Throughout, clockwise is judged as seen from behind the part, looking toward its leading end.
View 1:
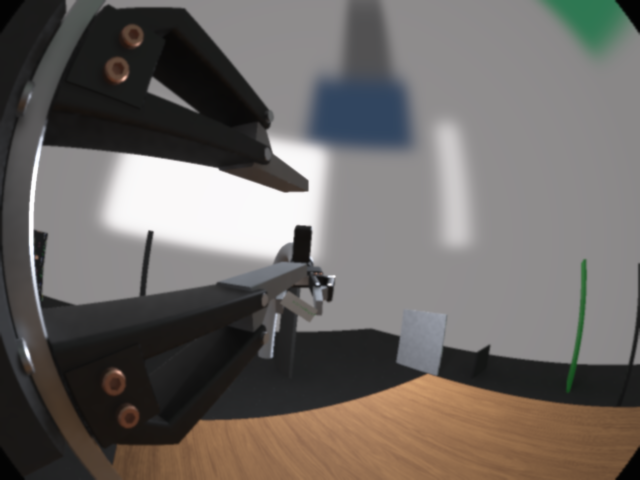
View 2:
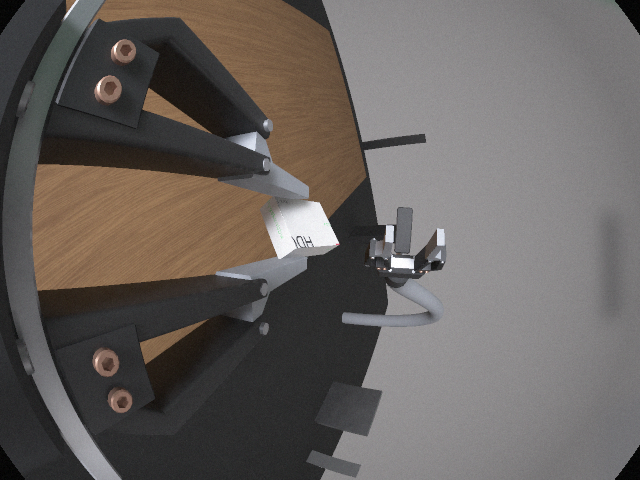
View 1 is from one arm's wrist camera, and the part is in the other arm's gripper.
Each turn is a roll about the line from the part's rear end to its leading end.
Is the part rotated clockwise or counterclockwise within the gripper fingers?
counterclockwise
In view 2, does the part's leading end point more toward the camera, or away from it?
away
